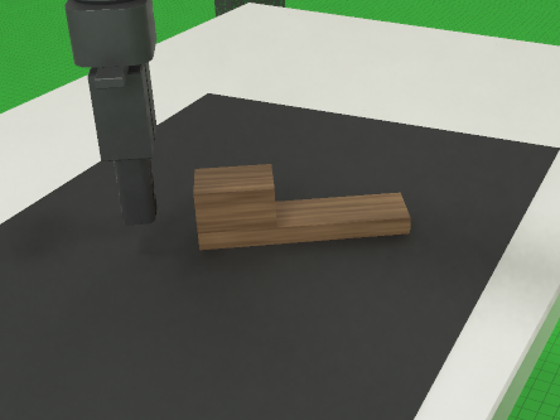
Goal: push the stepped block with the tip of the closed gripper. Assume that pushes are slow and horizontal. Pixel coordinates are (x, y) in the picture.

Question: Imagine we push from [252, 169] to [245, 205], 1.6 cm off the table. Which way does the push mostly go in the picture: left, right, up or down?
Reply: down

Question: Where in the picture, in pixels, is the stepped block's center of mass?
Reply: [272, 210]

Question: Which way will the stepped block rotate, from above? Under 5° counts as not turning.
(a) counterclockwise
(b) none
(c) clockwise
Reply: a
